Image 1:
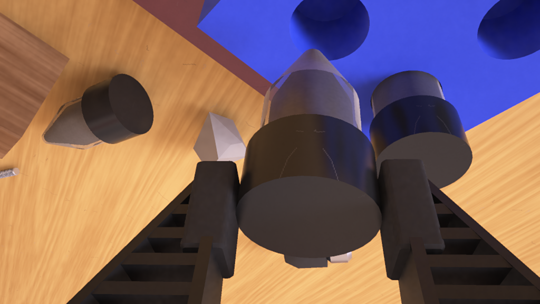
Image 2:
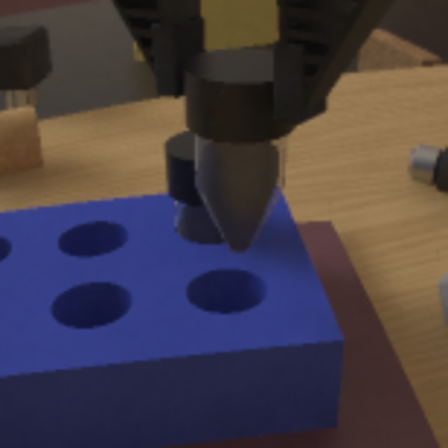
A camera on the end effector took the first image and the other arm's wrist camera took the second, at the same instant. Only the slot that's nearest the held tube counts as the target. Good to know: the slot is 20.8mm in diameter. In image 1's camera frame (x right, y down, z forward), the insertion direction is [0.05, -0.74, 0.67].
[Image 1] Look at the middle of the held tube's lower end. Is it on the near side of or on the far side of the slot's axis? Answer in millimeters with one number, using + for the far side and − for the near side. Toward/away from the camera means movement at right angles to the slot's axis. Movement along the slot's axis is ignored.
-0.7

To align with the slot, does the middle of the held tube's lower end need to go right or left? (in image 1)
Right

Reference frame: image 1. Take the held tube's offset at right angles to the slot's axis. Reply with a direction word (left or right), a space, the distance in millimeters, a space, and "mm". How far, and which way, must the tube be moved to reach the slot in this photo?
right 4.5 mm
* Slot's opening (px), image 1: (329, 27)
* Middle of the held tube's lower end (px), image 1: (312, 57)
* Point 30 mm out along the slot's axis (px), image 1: (334, 104)
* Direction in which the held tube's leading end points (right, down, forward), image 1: [0.08, -0.73, 0.67]
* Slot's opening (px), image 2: (226, 290)
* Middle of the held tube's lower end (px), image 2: (239, 249)
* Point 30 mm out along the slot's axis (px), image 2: (223, 182)
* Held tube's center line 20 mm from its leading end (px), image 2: (240, 175)
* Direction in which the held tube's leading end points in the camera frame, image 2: [-0.03, 0.72, 0.69]
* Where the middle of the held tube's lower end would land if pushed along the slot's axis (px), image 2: (240, 296)
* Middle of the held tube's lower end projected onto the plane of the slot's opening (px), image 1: (311, 26)
